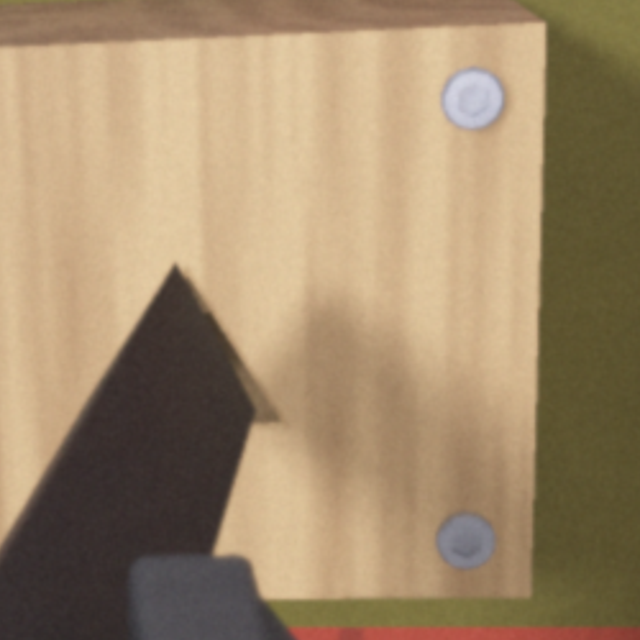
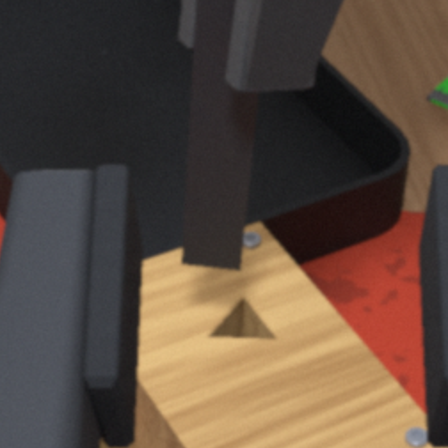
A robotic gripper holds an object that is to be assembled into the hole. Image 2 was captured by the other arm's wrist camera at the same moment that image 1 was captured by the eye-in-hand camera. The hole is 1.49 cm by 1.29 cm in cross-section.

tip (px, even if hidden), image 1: [173, 354]
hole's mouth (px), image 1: [190, 376]
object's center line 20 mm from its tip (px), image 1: [131, 443]
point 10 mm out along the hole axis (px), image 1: [185, 412]
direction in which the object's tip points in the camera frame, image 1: [0.21, -0.30, 0.93]
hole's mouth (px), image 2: [243, 322]
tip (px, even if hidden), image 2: [212, 257]
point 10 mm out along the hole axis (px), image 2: [244, 289]
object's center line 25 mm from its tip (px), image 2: [219, 167]
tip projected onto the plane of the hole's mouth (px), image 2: [210, 334]
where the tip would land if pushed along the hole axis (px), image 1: [187, 282]
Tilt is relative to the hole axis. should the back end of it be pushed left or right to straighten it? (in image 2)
left
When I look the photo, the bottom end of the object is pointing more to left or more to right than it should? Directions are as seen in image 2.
left
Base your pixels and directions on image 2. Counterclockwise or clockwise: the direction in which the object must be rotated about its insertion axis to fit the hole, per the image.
counterclockwise
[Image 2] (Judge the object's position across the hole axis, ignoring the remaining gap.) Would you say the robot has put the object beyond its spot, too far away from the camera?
No
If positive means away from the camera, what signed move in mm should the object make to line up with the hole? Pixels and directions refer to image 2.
+4.1 mm
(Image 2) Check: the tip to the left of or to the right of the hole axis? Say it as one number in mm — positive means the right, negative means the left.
-7.0
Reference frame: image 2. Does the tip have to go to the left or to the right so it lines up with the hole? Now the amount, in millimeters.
7.0 mm right
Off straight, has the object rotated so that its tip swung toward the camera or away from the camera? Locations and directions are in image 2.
Away from the camera
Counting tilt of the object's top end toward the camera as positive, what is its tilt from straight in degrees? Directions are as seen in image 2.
4°
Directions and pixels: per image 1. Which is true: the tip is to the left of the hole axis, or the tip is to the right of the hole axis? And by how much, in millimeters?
0.5 mm left
